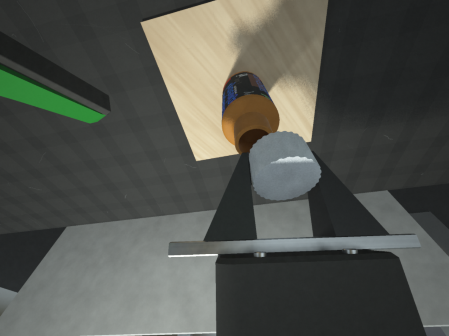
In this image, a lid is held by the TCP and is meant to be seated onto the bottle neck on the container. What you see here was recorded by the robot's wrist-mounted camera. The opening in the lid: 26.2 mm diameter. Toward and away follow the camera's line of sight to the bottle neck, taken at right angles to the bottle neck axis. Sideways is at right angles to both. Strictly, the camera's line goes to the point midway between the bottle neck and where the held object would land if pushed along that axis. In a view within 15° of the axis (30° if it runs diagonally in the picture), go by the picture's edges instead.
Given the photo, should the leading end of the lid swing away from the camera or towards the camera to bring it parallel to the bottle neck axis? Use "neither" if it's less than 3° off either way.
Away
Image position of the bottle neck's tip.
(254, 143)
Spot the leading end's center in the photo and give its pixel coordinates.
(276, 155)
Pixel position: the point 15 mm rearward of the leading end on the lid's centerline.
(284, 175)
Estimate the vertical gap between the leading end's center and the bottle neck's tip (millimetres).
12.0 mm
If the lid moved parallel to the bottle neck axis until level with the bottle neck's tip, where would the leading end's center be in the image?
(272, 143)
